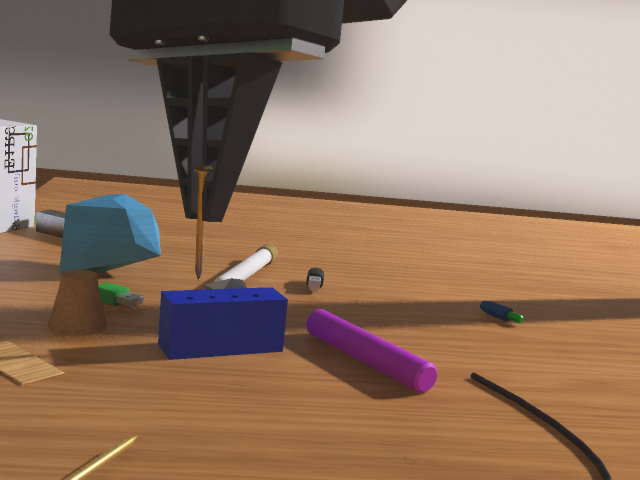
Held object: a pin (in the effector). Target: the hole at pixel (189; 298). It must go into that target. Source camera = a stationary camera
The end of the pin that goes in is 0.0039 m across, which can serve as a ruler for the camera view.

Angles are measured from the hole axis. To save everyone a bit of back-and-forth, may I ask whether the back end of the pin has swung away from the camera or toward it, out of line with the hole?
Toward

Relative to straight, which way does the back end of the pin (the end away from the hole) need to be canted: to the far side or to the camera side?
Far side

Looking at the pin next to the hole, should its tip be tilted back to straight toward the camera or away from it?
Its tip should be tilted back toward the camera.

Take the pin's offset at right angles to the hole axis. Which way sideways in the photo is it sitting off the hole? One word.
right

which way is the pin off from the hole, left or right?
right

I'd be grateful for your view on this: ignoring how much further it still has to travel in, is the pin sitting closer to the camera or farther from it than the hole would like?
farther

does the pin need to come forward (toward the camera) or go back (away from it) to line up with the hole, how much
forward, 6.6 mm

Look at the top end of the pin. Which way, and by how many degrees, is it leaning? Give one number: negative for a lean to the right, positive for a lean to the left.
+2°

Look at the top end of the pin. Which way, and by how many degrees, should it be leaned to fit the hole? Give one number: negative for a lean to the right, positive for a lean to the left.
-2°

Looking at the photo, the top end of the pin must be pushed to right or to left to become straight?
right
